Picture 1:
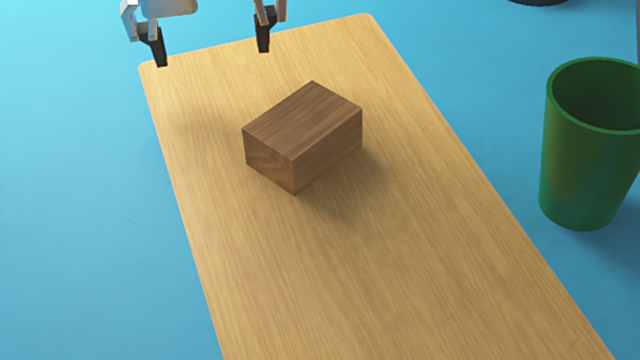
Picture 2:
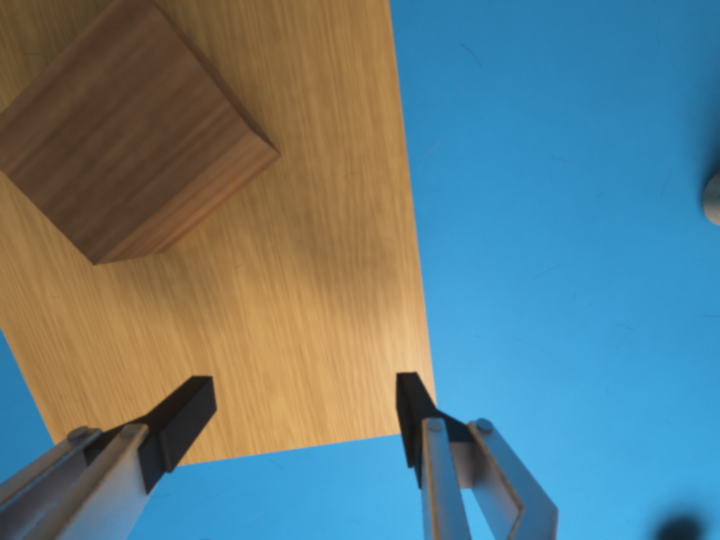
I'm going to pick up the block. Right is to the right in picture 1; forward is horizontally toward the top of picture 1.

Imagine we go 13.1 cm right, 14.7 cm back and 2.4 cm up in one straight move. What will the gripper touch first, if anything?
Nothing
